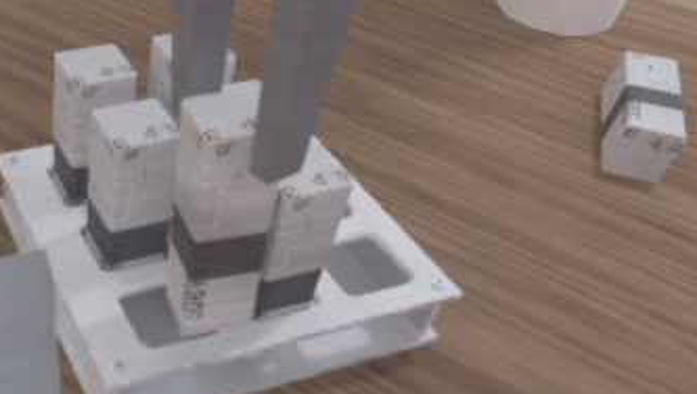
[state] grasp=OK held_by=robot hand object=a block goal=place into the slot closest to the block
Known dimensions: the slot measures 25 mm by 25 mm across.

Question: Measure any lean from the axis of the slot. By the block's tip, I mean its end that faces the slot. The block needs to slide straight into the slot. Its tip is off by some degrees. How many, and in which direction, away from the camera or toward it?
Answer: 2 degrees, toward the camera.
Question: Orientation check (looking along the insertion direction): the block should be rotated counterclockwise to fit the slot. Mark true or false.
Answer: True
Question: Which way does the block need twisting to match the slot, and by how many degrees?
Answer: Counterclockwise, 8°
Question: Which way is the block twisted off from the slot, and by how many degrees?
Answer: Clockwise, 8°
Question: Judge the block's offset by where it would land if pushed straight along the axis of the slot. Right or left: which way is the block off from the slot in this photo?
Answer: It's off to the right.
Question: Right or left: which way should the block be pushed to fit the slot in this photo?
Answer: It should be pushed to the left.
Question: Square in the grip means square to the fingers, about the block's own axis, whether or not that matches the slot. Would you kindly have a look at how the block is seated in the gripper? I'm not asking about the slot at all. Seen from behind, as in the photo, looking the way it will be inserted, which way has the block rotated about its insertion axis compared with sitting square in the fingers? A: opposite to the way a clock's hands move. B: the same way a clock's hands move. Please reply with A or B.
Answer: B
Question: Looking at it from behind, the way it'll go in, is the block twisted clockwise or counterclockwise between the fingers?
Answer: clockwise
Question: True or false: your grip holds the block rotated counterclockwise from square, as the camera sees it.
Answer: False
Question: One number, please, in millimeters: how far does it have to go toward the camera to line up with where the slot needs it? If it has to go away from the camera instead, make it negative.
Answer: +3.3 mm
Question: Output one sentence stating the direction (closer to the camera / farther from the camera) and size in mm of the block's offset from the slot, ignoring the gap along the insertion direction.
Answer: The block is 3.3 mm farther from the camera.
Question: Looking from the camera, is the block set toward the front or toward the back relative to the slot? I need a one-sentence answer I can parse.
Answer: It is set toward the back.
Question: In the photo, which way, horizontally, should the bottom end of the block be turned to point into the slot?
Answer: Left
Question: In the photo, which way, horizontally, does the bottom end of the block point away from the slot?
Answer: Right
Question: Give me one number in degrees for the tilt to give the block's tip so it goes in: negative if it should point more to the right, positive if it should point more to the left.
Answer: +3°
